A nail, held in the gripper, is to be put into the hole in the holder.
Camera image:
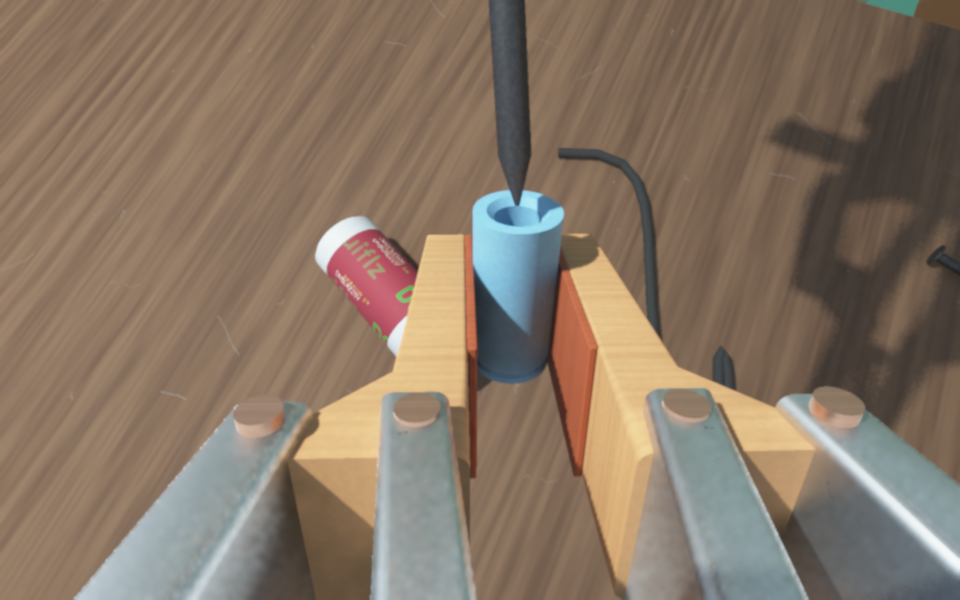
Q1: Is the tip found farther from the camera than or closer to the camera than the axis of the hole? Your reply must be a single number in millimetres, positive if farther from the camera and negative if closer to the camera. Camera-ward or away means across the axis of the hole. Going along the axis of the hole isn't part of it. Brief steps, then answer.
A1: Tip at [517, 205], hole at [518, 210]
Gap along the axis ≈ 2.0 mm
Pushed straight in, it lands at [516, 217]
Its miss has a component of 6.8 px closer to the camera
Scale that way ≈ 3.21 px/mm
Offset = 6.8 / 3.21 = 2.1 mm
Answer: -2.1
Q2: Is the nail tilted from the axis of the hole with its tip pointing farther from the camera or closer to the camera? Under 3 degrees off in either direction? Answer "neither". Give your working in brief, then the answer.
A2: If it were straight, the nail would be seen about 62° from end-on
It's seen about 80° from end-on
Its rear end leans 80 - 62 = 18° farther from the camera, so its tip points closer to the camera
Answer: Closer
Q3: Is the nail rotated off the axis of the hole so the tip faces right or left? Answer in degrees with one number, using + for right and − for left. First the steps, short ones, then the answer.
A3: Tip at [517, 205]
20 mm back along its center line: [509, 59]
If it were straight, that would be at [525, 63]
The difference has a component of 16.3 px left
At about 7.63 px/mm, that's 16.3 / 7.63 = 2.1 mm
Its rear end leans asin(2.1 / 20) = 6° that way, so its tip points right
Answer: 6
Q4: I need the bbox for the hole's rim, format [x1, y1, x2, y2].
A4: [493, 199, 542, 222]
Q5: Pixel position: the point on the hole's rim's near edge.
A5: [517, 222]
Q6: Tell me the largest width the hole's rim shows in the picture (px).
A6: 49 px
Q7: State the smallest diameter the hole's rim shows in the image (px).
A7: 23 px
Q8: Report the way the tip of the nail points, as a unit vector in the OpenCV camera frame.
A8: [0.07, 0.94, 0.32]
